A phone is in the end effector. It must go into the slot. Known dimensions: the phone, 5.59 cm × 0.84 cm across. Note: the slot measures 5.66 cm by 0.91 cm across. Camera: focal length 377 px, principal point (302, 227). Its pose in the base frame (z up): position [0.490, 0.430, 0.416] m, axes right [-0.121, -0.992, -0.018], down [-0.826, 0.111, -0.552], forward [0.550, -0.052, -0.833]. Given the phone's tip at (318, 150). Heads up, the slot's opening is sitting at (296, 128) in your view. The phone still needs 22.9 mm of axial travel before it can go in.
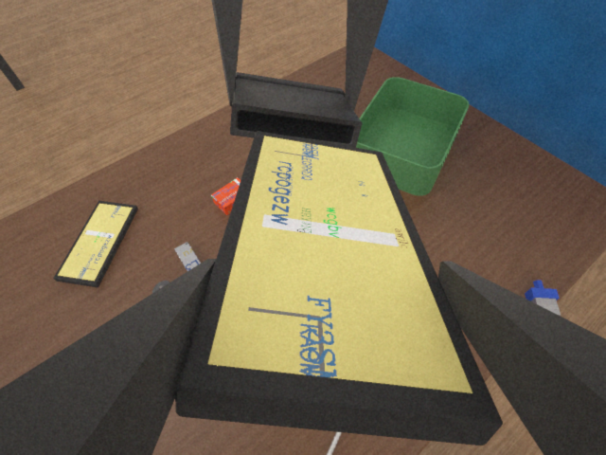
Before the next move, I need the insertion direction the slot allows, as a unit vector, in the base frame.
[0.93, 0.00, -0.36]

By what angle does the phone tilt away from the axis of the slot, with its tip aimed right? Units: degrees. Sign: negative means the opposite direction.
6

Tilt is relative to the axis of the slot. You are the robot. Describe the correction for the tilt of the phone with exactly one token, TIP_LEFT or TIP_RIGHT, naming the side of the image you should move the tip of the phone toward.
TIP_LEFT

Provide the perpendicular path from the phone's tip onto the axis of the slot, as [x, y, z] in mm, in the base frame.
[0.8, 7.2, 2.0]

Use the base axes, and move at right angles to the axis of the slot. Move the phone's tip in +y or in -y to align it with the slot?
+y

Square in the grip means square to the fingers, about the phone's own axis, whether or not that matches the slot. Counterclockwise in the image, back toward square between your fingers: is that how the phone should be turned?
Yes

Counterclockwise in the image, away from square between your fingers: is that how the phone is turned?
No

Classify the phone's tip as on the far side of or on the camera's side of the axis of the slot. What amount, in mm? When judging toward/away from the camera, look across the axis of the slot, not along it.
far side, 4 mm

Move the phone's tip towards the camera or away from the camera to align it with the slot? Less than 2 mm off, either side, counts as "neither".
towards

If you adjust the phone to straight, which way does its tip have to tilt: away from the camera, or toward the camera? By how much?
Toward the camera, 3 degrees
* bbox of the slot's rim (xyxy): [236, 110, 355, 144]
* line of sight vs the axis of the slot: 21°
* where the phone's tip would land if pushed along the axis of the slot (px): (312, 131)
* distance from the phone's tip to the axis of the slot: 8 mm
